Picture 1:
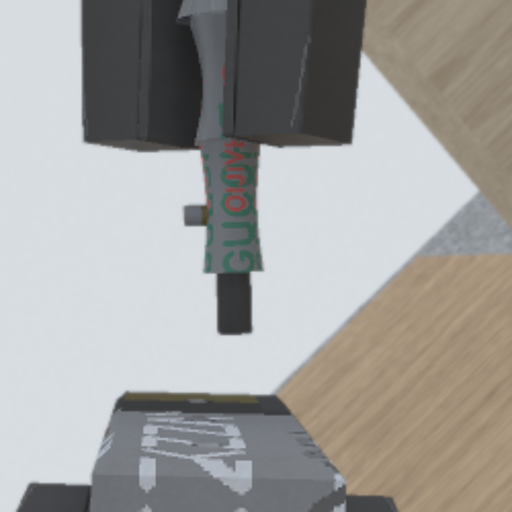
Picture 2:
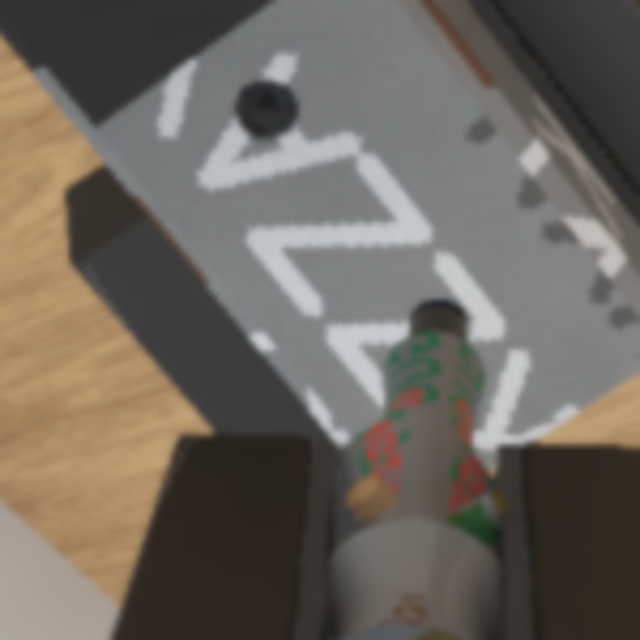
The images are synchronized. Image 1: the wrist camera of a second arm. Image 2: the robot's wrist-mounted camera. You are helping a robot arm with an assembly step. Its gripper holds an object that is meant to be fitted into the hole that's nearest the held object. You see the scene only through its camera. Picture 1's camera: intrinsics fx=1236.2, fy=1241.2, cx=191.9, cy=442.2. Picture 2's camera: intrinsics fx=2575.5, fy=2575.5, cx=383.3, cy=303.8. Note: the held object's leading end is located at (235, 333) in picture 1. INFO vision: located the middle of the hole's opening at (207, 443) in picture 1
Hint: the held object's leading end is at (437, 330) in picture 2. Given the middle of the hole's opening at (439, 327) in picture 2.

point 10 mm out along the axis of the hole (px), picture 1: (210, 351)
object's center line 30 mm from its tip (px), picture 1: (227, 52)
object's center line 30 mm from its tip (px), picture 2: (417, 570)
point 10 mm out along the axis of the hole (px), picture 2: (439, 388)
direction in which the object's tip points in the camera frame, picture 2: [0.06, -0.44, 0.90]
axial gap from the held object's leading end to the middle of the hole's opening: 11.8 mm
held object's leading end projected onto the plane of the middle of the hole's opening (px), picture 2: (437, 262)
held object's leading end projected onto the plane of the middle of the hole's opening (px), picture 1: (231, 438)
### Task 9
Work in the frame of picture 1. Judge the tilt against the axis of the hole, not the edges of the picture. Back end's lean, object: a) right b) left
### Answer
b
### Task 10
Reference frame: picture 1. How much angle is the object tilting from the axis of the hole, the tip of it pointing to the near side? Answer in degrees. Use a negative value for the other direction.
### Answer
-1
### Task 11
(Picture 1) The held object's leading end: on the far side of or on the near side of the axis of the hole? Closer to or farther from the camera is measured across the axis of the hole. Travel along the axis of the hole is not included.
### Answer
far side
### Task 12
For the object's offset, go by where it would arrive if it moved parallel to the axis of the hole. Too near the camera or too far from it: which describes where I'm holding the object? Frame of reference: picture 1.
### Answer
Too far from it.
